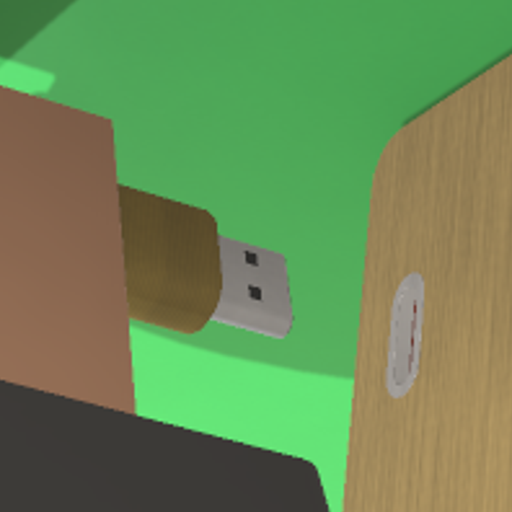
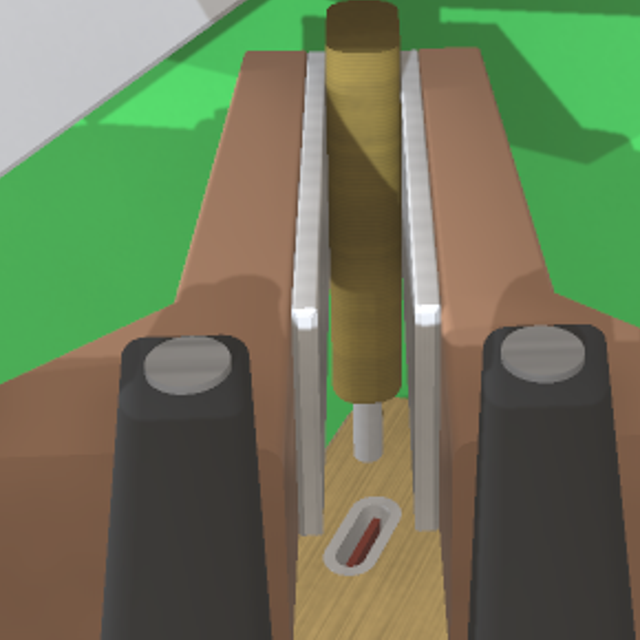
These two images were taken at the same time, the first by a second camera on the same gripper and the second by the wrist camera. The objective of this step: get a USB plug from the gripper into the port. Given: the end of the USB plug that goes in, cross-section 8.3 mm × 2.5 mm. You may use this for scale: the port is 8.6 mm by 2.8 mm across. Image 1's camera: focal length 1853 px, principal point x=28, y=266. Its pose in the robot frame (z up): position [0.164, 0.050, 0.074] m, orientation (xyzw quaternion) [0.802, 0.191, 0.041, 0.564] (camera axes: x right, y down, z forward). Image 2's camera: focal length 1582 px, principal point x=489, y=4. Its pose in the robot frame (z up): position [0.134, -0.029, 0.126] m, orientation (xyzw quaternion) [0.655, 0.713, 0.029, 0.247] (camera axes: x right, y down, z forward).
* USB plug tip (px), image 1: x=283, y=296
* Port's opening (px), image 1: x=405, y=334
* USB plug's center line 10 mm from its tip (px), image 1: x=169, y=263
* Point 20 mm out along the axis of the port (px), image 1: x=183, y=270
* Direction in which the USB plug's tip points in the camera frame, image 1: [0.92, 0.26, 0.28]
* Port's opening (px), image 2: x=363, y=534
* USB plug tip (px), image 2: x=368, y=433
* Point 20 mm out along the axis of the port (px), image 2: x=360, y=352
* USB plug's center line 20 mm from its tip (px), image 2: x=365, y=239
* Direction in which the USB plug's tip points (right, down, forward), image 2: [-0.02, 0.92, 0.39]
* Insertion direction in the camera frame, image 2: [-0.02, 0.92, 0.39]
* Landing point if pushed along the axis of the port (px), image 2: x=369, y=536
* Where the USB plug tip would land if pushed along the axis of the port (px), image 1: x=409, y=332
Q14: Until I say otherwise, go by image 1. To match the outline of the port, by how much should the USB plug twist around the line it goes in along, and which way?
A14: Clockwise, 23°.
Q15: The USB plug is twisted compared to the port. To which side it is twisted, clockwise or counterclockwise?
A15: Counterclockwise
